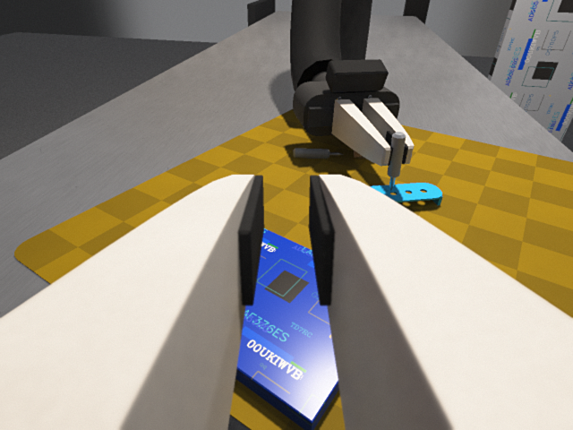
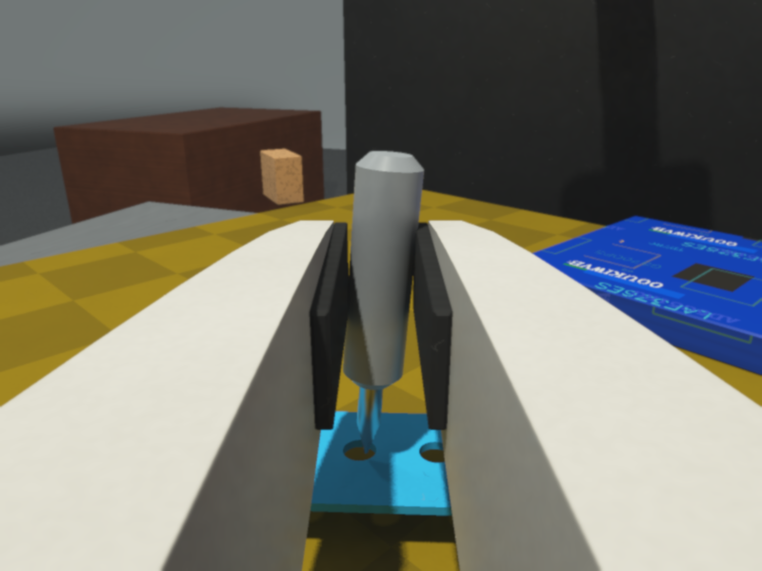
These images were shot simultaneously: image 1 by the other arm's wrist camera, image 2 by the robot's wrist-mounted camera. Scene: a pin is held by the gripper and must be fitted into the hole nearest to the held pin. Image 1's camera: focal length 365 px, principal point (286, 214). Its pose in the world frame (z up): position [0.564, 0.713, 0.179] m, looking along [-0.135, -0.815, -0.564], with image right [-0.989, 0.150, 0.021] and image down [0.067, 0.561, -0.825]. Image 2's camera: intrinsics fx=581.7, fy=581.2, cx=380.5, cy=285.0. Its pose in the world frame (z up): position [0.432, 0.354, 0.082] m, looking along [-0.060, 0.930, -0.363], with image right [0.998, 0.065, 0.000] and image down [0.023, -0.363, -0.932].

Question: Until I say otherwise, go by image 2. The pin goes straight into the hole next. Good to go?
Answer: No. Tilt the pin's rear end 5 degrees left, pivoting on its tip. Shift the pin 1.2 mm left and 2.6 mm away from the camera. Then guide it straight in.
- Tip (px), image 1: (390, 190)
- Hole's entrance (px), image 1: (393, 193)
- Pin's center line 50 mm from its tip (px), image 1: (398, 139)
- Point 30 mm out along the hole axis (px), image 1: (399, 163)
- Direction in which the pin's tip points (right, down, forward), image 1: [0.05, 0.79, 0.61]
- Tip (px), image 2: (366, 452)
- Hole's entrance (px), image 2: (359, 450)
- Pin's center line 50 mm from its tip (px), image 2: (388, 191)
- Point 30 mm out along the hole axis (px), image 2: (357, 309)
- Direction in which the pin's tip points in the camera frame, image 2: [-0.08, 0.94, 0.33]
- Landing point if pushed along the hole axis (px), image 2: (366, 458)
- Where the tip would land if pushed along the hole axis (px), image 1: (390, 191)

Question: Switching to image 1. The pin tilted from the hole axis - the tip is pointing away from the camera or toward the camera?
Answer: Away

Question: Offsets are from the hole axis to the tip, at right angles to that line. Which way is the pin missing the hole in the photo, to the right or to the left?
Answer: It's missing it to the left.

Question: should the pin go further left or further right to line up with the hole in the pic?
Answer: further right
